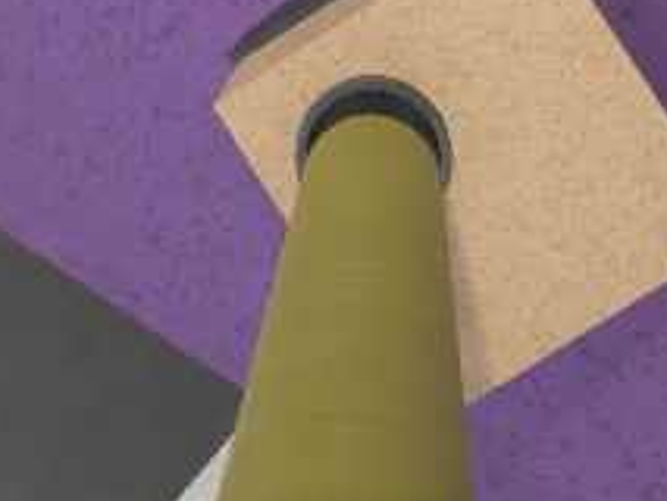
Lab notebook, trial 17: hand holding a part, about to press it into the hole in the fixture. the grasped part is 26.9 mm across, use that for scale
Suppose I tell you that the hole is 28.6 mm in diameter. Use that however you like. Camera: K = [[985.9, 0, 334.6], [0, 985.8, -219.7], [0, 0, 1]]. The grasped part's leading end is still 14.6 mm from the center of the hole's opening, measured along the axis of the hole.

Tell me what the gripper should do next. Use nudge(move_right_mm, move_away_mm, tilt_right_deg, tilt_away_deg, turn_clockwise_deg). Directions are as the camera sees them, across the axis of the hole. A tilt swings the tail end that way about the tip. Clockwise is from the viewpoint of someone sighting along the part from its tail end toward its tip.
nudge(-0.1, 0.4, 0, 0, 0)
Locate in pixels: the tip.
(371, 184)
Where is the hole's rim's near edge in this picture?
(378, 90)
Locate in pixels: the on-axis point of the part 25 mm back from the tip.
(367, 242)
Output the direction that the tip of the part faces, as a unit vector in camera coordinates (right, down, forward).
[0.07, 0.02, 1.00]
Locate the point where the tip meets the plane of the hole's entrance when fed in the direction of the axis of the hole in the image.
(373, 157)
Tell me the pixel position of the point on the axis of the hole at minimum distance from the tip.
(370, 186)
